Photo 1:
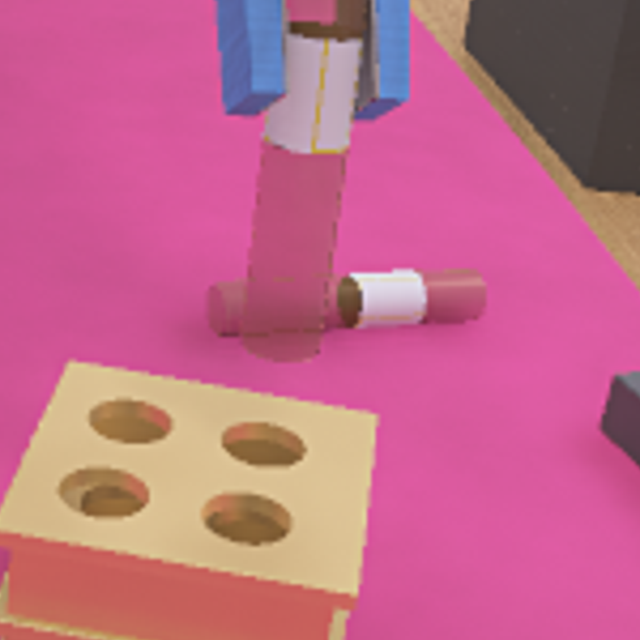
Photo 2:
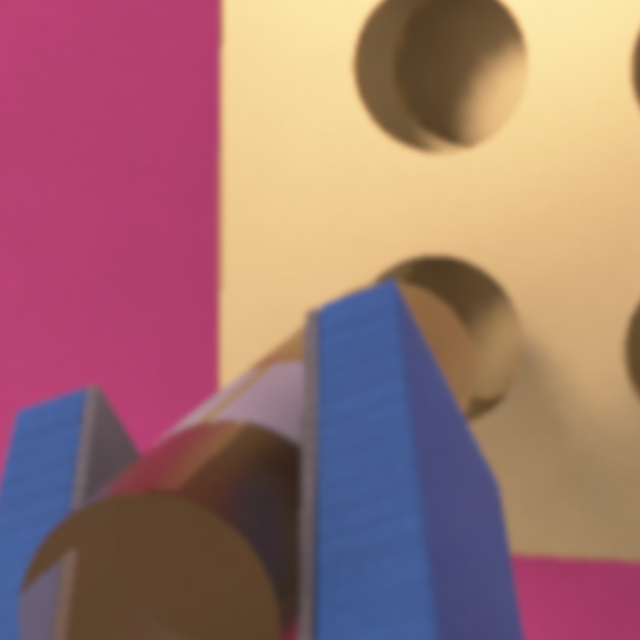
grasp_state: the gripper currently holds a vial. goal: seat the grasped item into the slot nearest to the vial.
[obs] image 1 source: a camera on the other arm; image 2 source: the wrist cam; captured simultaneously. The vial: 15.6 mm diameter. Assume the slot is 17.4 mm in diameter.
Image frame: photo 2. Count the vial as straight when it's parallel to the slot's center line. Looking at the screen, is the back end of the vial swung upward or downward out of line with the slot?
downward
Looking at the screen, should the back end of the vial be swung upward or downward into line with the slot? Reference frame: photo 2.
upward
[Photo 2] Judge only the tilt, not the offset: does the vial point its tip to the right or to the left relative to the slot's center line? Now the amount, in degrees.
1° left
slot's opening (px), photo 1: [263, 444]
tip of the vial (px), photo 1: [279, 347]
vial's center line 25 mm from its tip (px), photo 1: [295, 226]
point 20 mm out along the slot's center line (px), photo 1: [277, 357]
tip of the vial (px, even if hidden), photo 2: [390, 365]
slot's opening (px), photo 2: [435, 342]
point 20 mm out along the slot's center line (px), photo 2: [396, 365]
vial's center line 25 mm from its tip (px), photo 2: [338, 421]
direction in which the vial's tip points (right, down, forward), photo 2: [0.19, -0.17, 0.97]
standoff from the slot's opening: 22.2 mm
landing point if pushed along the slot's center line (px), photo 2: [434, 340]
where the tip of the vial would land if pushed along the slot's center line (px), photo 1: [264, 445]
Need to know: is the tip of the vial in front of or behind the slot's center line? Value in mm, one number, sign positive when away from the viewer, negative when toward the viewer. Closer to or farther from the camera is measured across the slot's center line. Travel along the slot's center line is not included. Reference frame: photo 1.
-0.2
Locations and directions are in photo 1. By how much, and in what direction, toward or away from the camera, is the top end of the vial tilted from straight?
4° away from the camera
